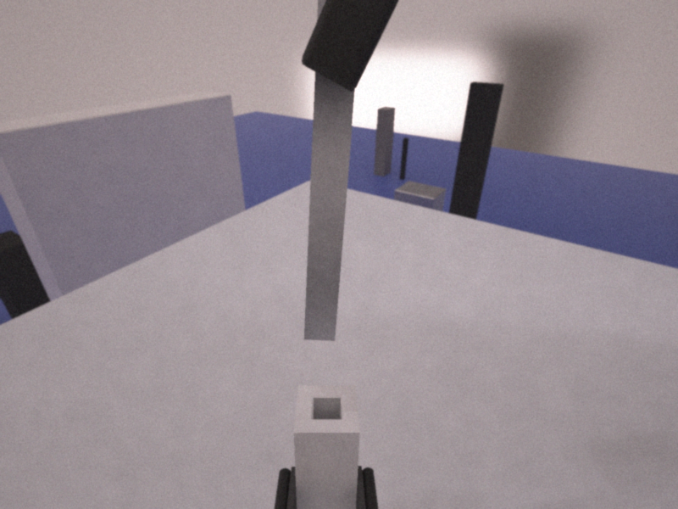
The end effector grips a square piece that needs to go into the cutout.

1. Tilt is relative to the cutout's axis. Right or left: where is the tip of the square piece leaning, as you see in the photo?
left

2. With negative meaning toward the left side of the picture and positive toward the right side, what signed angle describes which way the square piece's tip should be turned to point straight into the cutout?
+3°

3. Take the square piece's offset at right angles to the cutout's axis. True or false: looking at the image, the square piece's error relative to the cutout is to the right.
False

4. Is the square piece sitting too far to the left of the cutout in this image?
Yes
